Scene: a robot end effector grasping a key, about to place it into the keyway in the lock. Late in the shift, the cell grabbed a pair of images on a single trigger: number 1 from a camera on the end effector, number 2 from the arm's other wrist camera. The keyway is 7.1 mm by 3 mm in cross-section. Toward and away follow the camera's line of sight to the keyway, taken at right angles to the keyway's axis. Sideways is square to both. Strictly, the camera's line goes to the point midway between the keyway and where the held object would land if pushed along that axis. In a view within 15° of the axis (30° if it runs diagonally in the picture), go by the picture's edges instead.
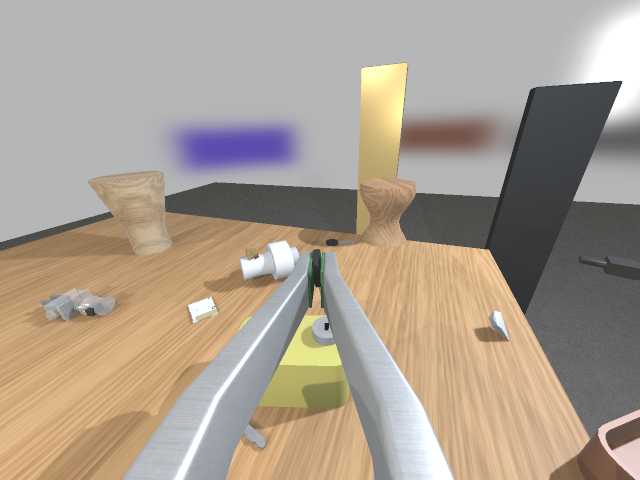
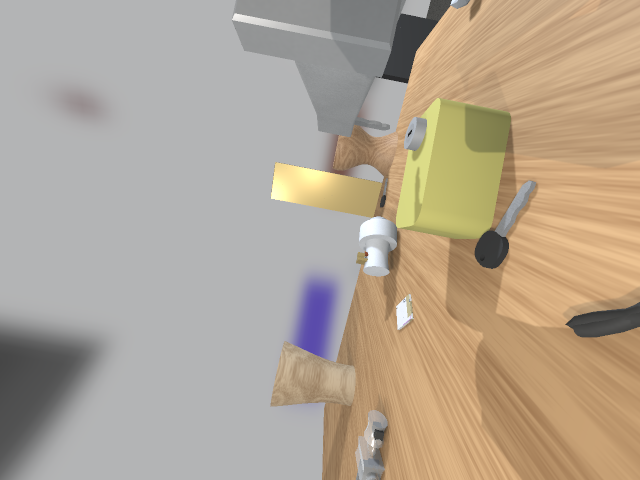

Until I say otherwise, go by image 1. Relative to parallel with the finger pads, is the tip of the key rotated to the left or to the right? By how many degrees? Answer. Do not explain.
right, 6.1°

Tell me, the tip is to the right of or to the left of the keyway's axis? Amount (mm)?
0.0 mm

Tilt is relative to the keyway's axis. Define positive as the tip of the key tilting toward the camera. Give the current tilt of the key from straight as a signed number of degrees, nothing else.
-11.0

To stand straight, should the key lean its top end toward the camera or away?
away

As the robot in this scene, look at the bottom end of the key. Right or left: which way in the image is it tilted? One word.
right

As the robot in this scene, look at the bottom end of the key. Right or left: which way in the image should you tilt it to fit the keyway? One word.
left

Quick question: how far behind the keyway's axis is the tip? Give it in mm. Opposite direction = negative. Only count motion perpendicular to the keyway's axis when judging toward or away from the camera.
-1.8

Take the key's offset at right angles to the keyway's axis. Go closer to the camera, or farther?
Farther.

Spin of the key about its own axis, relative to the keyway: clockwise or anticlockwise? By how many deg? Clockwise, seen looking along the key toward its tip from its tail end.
Hard to tell from this view: somewhere between 22.0° clockwise and 12.0° anticlockwise. I'd look again from closer, or from another side.

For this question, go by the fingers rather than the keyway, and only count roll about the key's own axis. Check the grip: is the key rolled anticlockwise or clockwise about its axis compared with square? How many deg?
Can't tell exactly from this view: probably between 27.0° clockwise and 7.0° anticlockwise. I'd look again from closer, or from another side.
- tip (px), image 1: x=326, y=311
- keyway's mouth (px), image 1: x=326, y=326
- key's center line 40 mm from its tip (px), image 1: x=317, y=266
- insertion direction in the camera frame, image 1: [0.03, 0.91, 0.42]
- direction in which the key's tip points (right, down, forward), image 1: [0.13, 0.80, 0.58]
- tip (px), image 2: x=389, y=127
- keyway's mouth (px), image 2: x=409, y=133
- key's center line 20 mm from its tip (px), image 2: x=361, y=121
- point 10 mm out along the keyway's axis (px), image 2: x=395, y=130
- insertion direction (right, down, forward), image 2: [0.98, 0.19, 0.01]
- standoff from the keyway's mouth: 14.9 mm
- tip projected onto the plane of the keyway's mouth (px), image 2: x=411, y=132
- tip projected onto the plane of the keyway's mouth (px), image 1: x=326, y=328

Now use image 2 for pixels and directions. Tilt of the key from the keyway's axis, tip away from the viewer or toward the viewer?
away

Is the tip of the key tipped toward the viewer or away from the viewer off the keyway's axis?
away
